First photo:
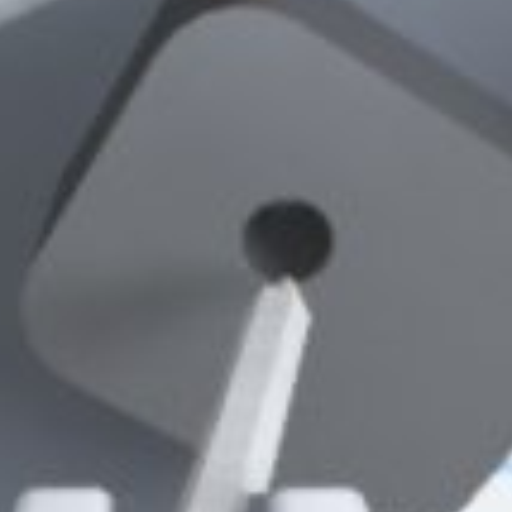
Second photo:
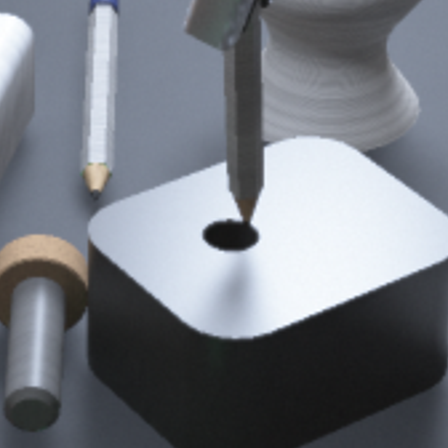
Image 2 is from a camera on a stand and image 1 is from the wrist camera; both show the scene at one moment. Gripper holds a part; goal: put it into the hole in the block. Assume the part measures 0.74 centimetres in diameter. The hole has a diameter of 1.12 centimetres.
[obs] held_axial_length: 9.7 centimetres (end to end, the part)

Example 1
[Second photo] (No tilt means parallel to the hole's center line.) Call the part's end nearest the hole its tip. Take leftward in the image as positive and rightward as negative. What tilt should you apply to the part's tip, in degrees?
3.1°
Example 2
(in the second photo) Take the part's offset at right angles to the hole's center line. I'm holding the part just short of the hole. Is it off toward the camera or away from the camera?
It's off toward the camera.
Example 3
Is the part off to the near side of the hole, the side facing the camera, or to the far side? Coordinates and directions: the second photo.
near
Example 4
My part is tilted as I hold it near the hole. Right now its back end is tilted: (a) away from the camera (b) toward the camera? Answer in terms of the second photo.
b
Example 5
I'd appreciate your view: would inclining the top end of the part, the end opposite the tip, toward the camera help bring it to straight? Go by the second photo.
No
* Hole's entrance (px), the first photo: [286, 243]
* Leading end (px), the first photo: [288, 277]
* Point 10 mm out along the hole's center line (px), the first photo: [288, 276]
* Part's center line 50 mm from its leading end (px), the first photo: [224, 491]
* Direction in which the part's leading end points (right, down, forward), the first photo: [0.18, -0.49, 0.85]
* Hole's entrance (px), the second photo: [231, 235]
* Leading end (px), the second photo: [247, 227]
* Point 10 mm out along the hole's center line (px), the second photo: [232, 195]
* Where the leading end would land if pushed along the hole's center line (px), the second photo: [246, 238]
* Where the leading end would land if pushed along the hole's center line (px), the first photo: [287, 268]
